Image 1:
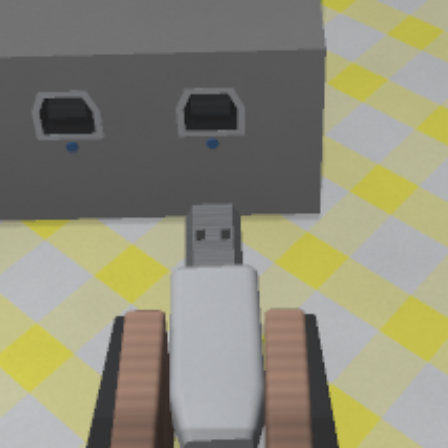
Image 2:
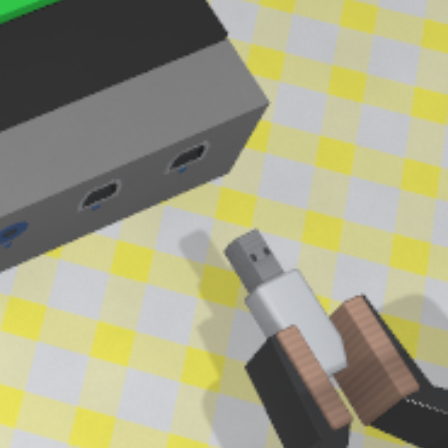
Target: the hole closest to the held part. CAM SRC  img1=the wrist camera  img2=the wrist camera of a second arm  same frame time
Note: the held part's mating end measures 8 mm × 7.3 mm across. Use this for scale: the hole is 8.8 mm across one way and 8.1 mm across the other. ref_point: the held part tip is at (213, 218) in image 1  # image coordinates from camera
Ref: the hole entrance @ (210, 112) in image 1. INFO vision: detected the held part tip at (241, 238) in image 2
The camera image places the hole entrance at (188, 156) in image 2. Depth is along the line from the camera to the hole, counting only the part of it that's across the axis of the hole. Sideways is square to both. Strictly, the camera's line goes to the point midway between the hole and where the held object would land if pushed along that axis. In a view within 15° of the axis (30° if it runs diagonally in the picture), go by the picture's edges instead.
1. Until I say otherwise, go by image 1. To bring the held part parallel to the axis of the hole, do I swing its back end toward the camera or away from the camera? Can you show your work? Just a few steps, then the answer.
If it were straight, the held part would be seen about 48° from end-on
It's seen about 51° from end-on
Its back end leans 51 - 48 = 3° away from the camera, so its tip points toward the camera
Final answer: Toward

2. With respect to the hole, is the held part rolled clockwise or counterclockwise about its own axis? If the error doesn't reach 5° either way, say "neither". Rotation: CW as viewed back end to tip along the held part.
neither

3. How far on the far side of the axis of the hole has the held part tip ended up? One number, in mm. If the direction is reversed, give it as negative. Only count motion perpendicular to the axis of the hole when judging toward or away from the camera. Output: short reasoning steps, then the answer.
Image 1: tip at (213, 218), hole at (210, 112)
Image 2: tip at (241, 238), hole at (188, 156)
Let g be the gap along the axis, d the offset away from image 1's camera, and s the offset to the right in image 1
s ≈ 0.7 mm
In image 1 it looks 15.5 mm out along the axis: 0.67 g + 0.75 d = 15.5
In image 2 it looks 22.3 mm out along the axis: 0.96 g + 0.26 d + 0.14 s = 22.3
Solving: g = 23.1 mm, d = 0.0 mm
Final answer: 0.0

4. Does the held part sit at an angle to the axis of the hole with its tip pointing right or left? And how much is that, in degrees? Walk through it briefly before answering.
Tip at (213, 218)
30 mm back along its center line: (218, 408)
If it were straight, that would be at (209, 401)
The difference has a component of 8.6 px right
At about 8.1 px/mm, that's 8.6 / 8.1 = 1.1 mm
Its back end leans asin(1.1 / 30) = 2° that way, so its tip points left
Final answer: 2° left

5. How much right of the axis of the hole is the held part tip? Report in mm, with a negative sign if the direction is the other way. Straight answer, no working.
0.7
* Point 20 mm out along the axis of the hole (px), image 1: (208, 202)
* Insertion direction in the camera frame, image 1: [-0.01, -0.66, 0.76]
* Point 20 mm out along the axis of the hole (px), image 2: (232, 227)
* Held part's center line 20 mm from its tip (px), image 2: (289, 314)
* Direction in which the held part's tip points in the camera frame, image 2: [-0.45, -0.84, 0.31]
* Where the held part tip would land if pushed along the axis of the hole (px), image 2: (190, 155)
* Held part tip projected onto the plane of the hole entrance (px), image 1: (214, 113)
